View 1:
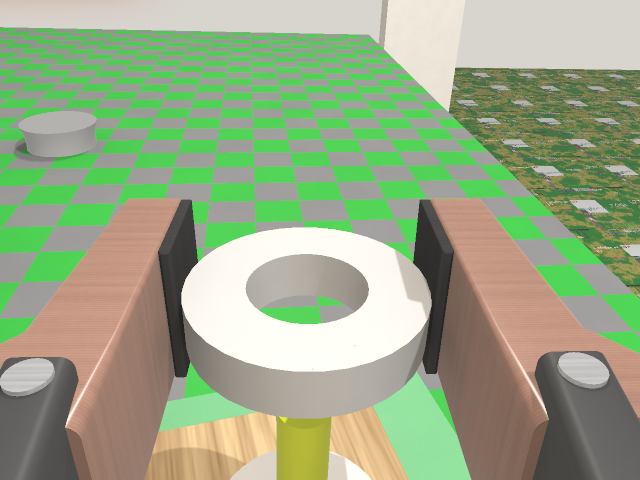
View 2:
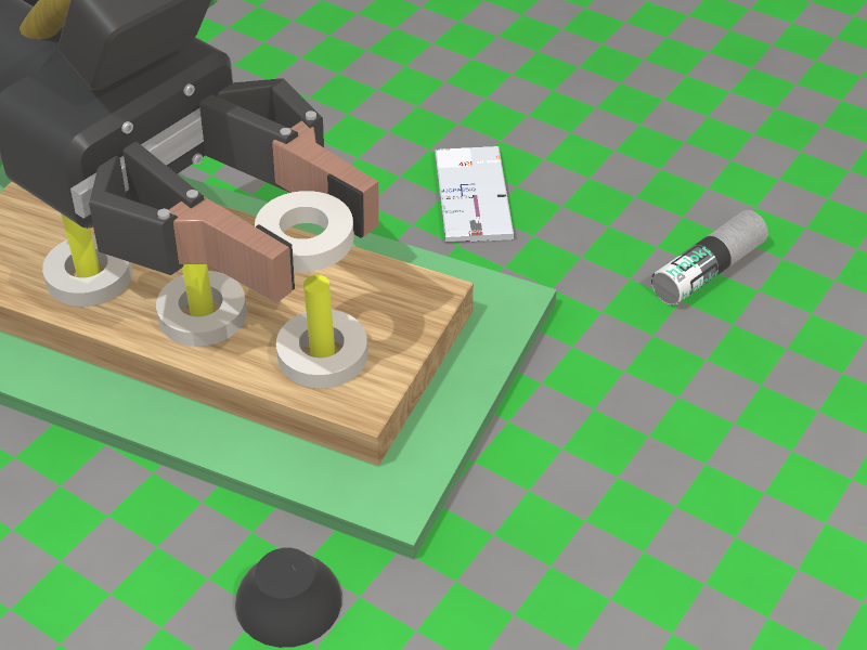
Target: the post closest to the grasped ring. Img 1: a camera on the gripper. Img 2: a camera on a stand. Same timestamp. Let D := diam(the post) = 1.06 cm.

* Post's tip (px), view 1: (304, 406)
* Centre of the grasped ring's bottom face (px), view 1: (306, 329)
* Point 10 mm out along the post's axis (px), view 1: (305, 366)
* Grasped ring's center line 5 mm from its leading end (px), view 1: (307, 304)
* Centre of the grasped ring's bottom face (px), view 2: (305, 239)
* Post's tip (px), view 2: (316, 283)
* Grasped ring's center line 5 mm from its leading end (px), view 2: (304, 229)
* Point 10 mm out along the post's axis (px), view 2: (314, 266)
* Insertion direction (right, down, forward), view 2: [0.00, 0.70, 0.72]
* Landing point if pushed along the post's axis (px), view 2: (308, 279)
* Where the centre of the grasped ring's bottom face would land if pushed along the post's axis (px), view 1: (303, 424)

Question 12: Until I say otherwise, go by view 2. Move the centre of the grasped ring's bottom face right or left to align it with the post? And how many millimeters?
3 mm right

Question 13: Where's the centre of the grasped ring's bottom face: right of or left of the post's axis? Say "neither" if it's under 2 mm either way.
Left

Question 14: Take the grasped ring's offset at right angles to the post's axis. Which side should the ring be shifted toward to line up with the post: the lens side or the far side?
the lens side

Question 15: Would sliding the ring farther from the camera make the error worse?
Yes
